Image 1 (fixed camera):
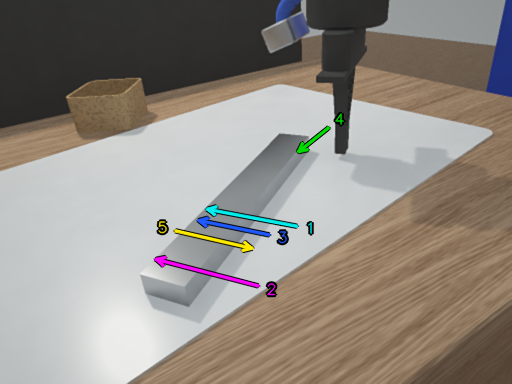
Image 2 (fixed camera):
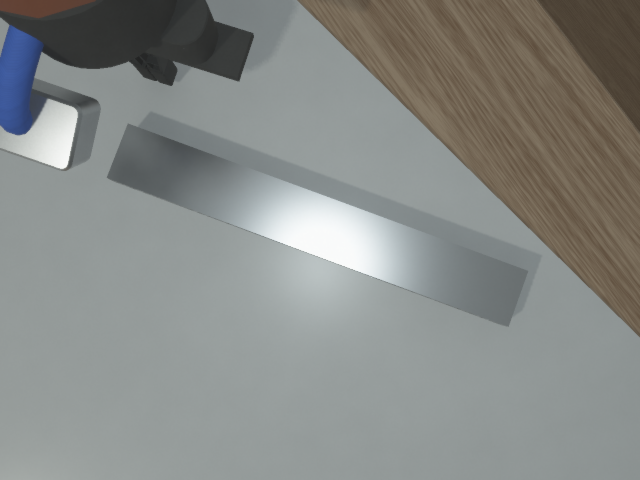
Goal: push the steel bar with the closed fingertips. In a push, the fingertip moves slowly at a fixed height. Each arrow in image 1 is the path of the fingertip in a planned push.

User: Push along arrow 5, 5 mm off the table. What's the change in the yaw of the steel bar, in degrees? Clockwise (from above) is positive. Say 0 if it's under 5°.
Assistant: -24

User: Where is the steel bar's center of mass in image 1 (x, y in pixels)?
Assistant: (247, 195)
